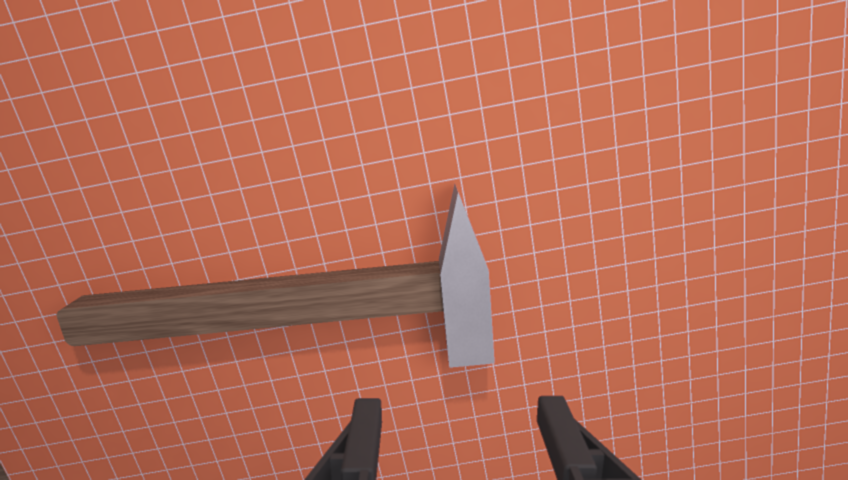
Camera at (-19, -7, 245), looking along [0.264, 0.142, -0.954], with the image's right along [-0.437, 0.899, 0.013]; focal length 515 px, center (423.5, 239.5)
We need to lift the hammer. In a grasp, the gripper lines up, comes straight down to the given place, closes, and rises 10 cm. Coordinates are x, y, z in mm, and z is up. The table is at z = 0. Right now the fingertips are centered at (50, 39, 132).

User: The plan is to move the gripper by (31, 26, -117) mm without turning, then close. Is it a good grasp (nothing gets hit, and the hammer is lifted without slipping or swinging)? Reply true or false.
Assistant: true
